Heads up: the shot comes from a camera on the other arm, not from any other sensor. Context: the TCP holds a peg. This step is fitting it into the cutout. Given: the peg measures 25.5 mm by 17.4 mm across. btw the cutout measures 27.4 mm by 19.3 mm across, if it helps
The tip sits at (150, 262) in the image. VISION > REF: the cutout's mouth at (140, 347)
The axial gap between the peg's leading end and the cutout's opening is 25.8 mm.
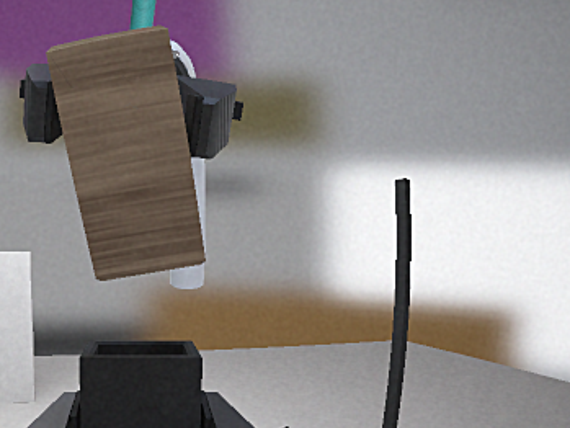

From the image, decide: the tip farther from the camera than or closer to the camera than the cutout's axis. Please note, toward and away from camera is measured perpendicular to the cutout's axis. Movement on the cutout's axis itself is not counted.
Closer
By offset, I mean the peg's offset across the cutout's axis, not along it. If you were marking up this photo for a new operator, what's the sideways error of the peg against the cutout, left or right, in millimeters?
Right, 3 mm
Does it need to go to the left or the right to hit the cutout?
left
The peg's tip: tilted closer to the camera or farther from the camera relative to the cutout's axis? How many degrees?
Farther, 18.5°
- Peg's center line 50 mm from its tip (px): (111, 58)
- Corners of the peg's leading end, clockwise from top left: (106, 260), (193, 245), (200, 264), (102, 281)
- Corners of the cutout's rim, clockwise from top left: (98, 341), (183, 341), (189, 354), (91, 354)
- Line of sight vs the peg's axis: 71.0°
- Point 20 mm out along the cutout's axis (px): (140, 281)
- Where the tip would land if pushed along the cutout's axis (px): (150, 364)
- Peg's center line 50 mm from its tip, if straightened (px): (150, 70)
